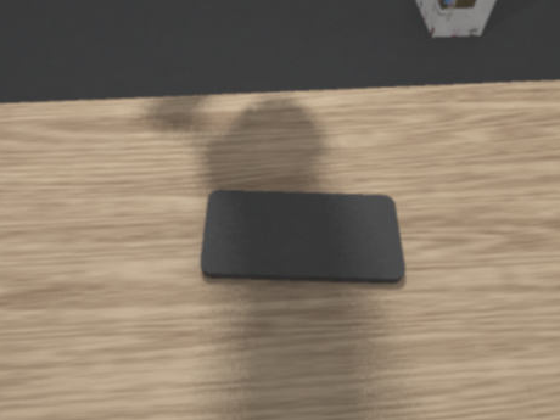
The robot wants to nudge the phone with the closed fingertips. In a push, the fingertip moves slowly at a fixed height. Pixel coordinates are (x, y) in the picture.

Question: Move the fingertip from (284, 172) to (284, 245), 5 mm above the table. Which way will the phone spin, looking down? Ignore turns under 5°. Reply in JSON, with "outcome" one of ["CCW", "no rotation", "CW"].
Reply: {"outcome": "CCW"}
